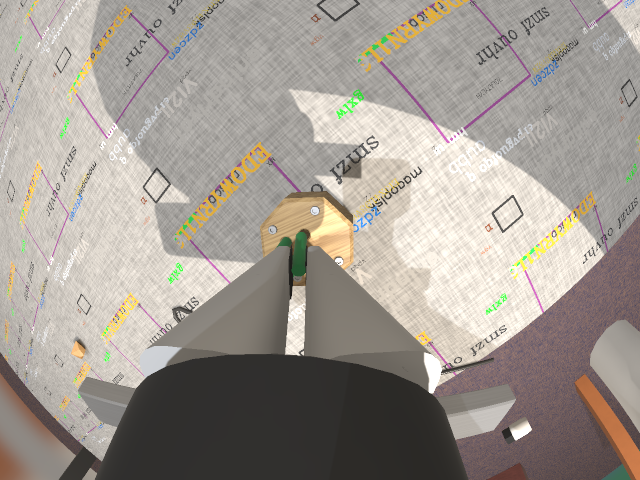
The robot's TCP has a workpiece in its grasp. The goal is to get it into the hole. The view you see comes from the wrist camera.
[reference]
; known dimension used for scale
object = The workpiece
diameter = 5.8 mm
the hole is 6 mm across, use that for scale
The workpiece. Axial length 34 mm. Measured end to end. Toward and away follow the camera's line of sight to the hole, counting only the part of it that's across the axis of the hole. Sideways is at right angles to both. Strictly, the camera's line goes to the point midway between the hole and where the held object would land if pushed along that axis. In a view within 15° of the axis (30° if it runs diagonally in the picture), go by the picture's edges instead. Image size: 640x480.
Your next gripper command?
Swing the workpiece's back end 9° left and 3° to the near side, pivoting on its leading end. Shift the workpiece 0.9 mm right. Then push it straight in.
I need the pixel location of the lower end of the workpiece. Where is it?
[301, 237]
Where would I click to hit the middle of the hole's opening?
[304, 234]
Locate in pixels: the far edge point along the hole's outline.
[301, 239]
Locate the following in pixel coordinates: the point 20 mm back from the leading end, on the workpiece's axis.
[299, 254]
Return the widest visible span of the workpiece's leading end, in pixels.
11
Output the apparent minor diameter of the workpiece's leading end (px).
10
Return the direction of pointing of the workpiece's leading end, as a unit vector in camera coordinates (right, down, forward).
[-0.01, -0.43, 0.90]
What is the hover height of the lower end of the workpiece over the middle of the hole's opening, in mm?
6.1
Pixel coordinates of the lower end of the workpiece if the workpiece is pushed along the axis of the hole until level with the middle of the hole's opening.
[303, 233]
